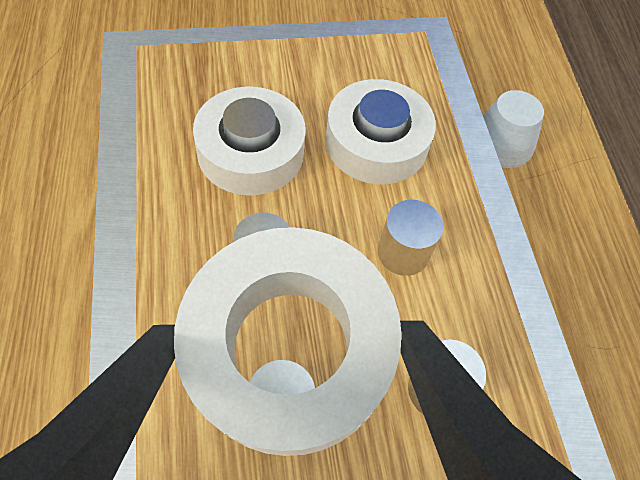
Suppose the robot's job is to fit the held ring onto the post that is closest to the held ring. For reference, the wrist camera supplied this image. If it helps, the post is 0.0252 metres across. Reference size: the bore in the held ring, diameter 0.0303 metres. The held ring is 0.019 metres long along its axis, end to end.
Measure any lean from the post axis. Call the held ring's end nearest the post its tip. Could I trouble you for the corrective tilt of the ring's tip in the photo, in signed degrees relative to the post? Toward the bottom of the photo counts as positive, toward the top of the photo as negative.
+6°
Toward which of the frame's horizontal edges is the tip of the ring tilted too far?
Toward the top edge
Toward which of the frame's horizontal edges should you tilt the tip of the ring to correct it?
Toward the bottom edge
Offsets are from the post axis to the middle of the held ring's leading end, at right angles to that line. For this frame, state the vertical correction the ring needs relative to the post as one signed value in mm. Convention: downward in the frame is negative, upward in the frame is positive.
+5.8 mm
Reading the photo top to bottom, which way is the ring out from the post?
Toward the bottom
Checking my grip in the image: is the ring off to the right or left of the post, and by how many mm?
Right, 1.6 mm
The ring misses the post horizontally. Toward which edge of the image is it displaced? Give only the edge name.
right
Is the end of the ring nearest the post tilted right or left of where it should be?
right
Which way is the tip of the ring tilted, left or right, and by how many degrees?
Right, 3 degrees
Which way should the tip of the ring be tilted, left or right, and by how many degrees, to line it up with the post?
Left, 3 degrees
